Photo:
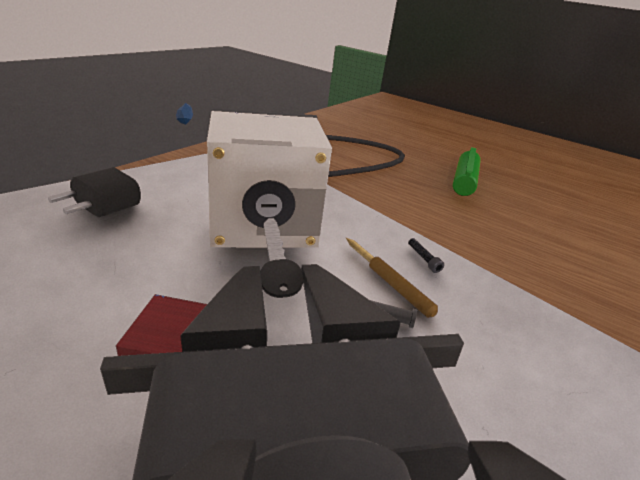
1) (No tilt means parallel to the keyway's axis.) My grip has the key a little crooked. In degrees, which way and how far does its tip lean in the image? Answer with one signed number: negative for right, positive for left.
1.9°
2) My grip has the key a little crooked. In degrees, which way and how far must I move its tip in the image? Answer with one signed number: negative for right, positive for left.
-1.9°
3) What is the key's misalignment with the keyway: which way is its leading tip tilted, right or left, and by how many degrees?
Left, 1.9 degrees
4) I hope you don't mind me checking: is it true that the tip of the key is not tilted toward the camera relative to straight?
No
